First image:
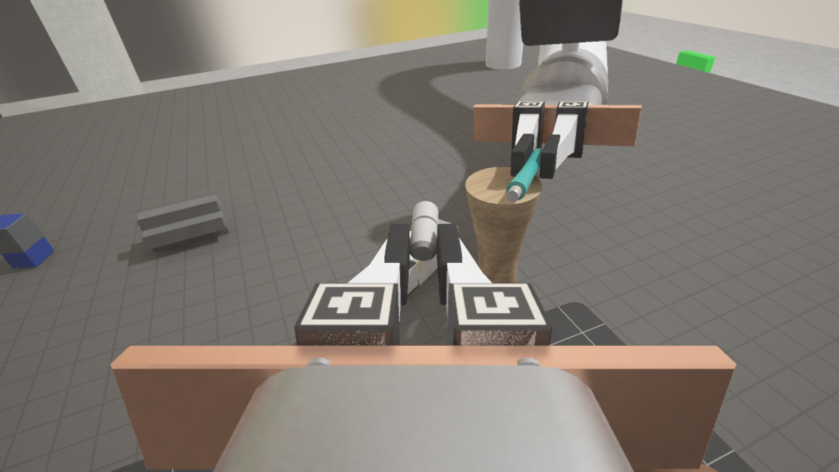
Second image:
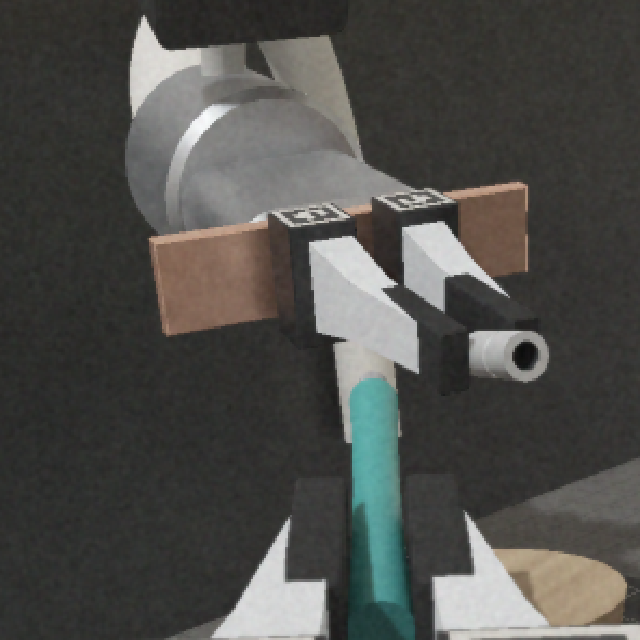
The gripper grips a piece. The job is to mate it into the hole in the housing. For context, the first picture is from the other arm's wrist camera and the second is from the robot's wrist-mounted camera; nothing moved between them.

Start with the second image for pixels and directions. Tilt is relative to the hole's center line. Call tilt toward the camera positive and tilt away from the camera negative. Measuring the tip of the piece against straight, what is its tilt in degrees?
-15°
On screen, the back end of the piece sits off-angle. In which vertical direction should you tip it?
Up
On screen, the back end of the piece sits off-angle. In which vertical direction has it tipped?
Down
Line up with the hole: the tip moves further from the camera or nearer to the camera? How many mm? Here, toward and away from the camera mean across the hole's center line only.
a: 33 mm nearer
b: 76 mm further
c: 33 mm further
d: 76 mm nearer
c
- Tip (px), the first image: [512, 196]
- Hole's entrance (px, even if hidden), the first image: [425, 211]
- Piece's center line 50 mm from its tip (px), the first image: [531, 167]
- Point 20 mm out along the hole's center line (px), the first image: [427, 182]
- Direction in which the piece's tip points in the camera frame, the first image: [-0.36, 0.39, -0.85]
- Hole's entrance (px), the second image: [526, 356]
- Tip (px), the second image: [373, 383]
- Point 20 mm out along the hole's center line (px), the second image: [575, 358]
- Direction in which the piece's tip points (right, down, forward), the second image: [-0.04, -0.49, 0.87]
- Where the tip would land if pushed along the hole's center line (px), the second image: [357, 381]
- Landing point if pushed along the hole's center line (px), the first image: [515, 210]
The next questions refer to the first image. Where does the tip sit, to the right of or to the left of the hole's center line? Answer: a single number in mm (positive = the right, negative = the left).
33
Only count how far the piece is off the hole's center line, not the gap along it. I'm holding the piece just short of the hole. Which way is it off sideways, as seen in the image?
Right.
